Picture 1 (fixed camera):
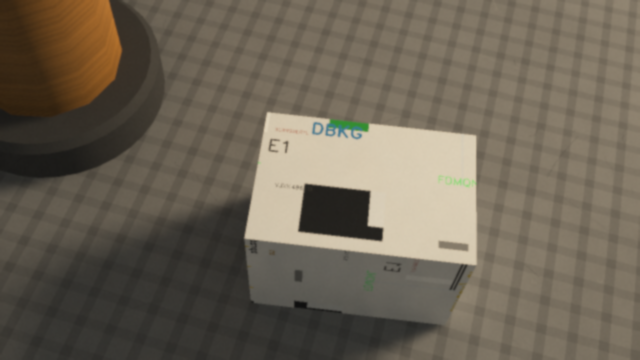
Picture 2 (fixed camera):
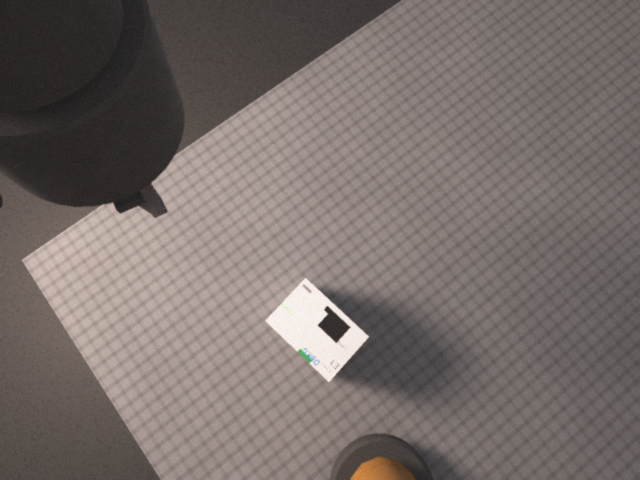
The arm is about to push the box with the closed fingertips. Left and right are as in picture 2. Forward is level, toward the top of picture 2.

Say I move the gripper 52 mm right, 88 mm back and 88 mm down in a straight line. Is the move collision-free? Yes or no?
Yes
